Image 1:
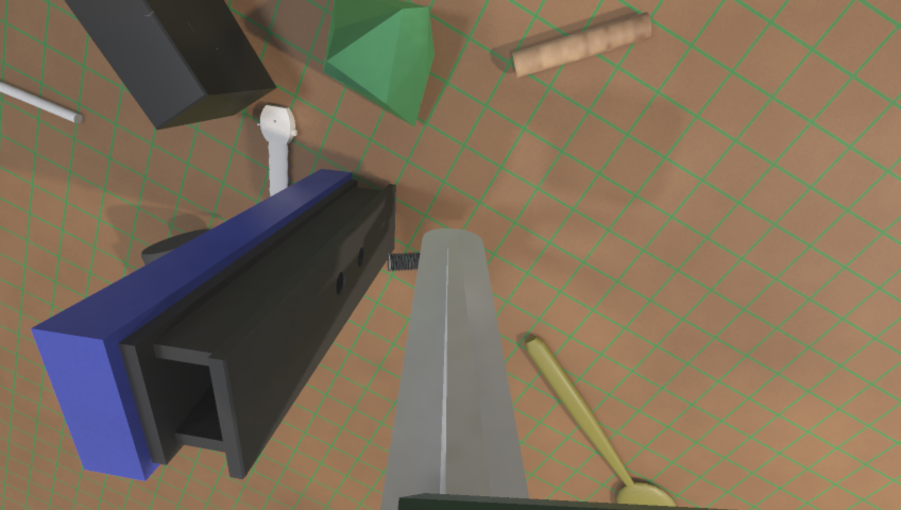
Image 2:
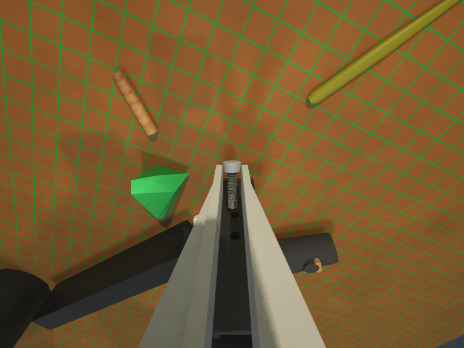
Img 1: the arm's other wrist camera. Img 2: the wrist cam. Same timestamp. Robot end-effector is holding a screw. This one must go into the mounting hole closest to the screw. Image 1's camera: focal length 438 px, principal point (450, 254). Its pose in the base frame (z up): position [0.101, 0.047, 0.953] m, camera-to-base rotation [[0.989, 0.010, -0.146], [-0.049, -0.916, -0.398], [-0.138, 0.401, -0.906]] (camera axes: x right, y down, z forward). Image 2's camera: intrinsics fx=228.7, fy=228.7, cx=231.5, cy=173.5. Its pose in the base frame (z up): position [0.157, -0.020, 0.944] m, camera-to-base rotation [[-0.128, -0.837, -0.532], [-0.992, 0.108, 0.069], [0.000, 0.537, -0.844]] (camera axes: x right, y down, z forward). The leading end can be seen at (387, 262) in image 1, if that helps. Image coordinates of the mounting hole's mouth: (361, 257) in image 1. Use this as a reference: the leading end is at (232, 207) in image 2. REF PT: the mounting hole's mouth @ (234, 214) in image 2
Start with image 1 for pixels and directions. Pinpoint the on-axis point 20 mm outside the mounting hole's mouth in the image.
(422, 265)
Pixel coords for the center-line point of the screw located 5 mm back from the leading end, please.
(404, 261)
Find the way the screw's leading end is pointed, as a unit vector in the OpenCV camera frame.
[-0.97, 0.05, -0.23]
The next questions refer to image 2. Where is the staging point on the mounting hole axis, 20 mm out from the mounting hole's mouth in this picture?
(235, 190)
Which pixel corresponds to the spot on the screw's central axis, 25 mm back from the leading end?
(232, 168)
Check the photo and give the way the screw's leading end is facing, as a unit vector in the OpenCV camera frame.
[0.02, 0.98, 0.19]
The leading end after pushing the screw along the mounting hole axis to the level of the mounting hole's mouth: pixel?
(232, 218)
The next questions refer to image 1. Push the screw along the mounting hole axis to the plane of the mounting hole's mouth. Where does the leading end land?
(357, 258)
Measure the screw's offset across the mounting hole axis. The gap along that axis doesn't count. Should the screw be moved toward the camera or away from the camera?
away from the camera
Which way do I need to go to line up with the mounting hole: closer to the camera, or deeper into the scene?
Deeper into the scene.
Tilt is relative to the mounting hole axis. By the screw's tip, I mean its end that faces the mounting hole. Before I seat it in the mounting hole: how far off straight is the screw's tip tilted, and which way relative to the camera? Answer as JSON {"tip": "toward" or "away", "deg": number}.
{"tip": "toward", "deg": 19}
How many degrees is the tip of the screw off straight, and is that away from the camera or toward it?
19°, toward the camera
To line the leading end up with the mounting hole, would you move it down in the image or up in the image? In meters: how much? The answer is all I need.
up, 0.0006 m
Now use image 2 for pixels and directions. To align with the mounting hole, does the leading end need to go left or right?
right
